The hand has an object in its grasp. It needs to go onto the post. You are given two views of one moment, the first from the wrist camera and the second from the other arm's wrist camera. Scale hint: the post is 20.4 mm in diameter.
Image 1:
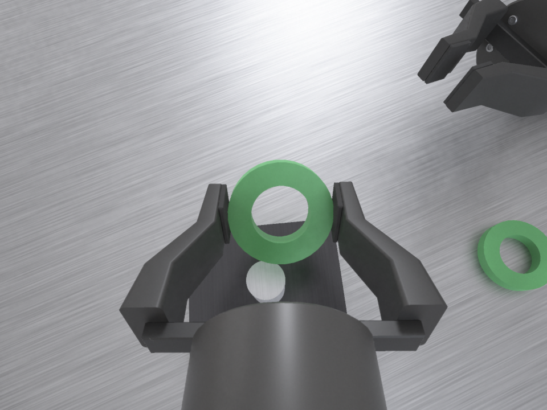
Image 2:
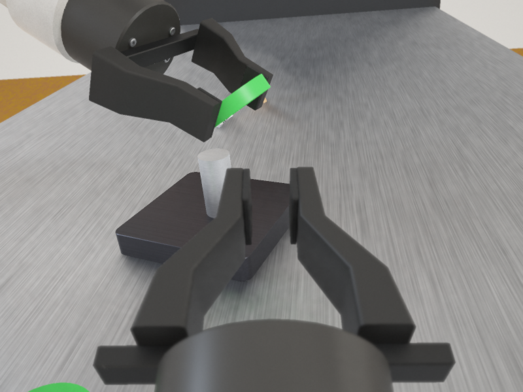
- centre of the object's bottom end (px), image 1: (279, 209)
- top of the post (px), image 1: (265, 279)
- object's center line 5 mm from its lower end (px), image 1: (280, 212)
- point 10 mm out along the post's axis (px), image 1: (264, 277)
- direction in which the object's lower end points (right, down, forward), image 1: [-0.04, -0.26, 0.97]
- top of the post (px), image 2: (213, 154)
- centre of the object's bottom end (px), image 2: (237, 111)
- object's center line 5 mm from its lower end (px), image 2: (232, 104)
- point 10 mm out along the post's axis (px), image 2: (211, 139)
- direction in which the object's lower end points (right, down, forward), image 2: [0.58, 0.80, 0.17]
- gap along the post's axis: 33.5 mm
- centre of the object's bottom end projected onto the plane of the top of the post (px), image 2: (243, 165)
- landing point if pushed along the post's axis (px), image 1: (280, 228)

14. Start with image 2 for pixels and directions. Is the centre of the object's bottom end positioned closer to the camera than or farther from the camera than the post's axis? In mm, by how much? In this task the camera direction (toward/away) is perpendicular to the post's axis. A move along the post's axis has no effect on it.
22.6 mm closer

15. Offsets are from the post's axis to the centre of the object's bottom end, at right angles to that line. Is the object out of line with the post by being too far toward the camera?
Yes

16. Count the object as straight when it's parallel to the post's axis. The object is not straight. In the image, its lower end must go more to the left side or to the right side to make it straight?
left

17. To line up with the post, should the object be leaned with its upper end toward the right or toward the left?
Its upper end should be leaned toward the right.

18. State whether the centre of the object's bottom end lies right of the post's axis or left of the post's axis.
right

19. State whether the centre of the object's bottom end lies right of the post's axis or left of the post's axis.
right

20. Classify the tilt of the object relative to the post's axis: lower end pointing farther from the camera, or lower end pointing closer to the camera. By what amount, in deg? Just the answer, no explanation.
19 degrees closer

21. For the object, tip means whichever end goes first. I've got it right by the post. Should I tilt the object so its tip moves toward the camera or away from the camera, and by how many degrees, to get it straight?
Tip away from the camera, 19°
